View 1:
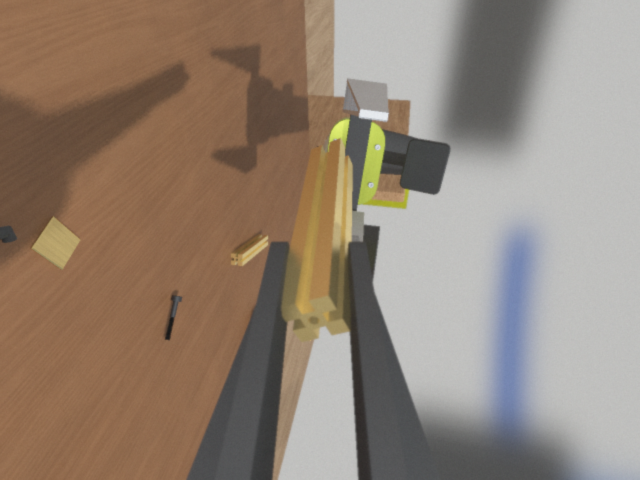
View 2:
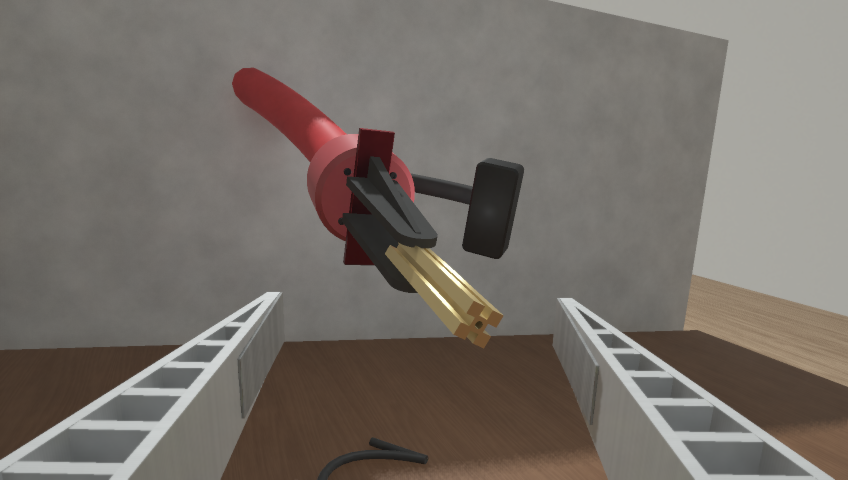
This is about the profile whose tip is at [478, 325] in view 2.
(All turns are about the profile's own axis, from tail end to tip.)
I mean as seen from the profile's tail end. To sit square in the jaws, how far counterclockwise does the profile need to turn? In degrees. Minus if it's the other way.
-24

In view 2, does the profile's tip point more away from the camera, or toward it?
Toward

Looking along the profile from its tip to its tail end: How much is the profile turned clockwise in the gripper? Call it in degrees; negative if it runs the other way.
+24
